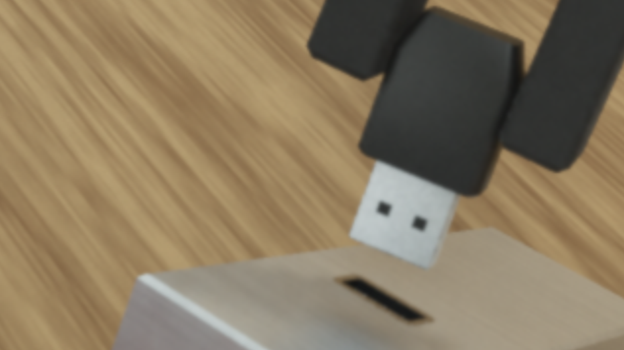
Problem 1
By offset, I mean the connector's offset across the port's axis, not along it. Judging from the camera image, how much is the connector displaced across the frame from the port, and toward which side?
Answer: 1.3 mm toward the left
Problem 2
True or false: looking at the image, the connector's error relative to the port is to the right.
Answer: False
